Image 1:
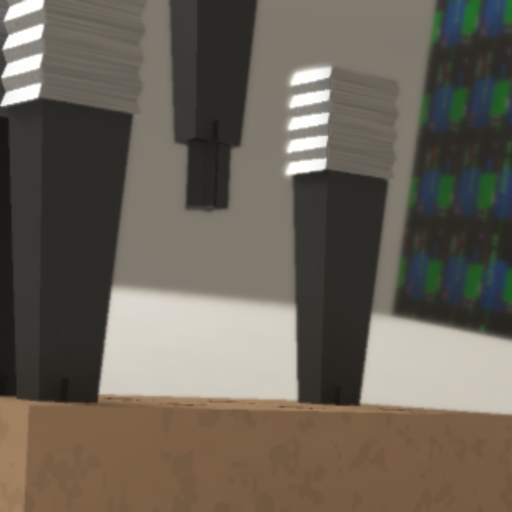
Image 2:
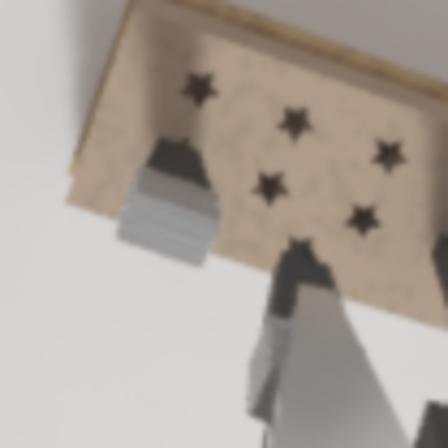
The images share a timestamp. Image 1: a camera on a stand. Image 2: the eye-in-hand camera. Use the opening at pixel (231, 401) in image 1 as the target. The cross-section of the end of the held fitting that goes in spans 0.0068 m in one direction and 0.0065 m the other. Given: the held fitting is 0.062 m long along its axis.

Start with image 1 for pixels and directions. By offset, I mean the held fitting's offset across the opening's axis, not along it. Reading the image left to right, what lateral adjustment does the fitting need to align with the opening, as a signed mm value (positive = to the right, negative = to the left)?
+5.4 mm
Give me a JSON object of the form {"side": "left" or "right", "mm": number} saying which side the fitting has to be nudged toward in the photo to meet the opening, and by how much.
{"side": "right", "mm": 5.4}
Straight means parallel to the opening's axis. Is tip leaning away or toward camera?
toward
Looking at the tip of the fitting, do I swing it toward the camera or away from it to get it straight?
Away
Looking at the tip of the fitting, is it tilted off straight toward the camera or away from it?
Toward
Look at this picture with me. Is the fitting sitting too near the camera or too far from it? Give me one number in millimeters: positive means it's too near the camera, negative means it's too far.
+1.4 mm
